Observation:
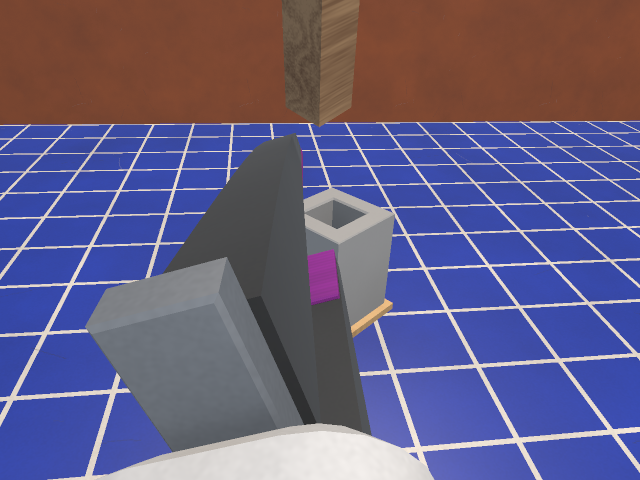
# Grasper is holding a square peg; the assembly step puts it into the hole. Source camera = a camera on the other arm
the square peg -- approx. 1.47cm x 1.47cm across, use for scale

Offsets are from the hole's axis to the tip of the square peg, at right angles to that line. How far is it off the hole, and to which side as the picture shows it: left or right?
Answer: 7 mm to the left
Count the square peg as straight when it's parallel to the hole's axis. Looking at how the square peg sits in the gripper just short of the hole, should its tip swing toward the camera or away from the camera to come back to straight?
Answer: Its tip should swing 19° toward the camera.
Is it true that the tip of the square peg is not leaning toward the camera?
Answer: Yes
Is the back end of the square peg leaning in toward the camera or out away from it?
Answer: toward
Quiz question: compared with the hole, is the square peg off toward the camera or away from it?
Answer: Toward it
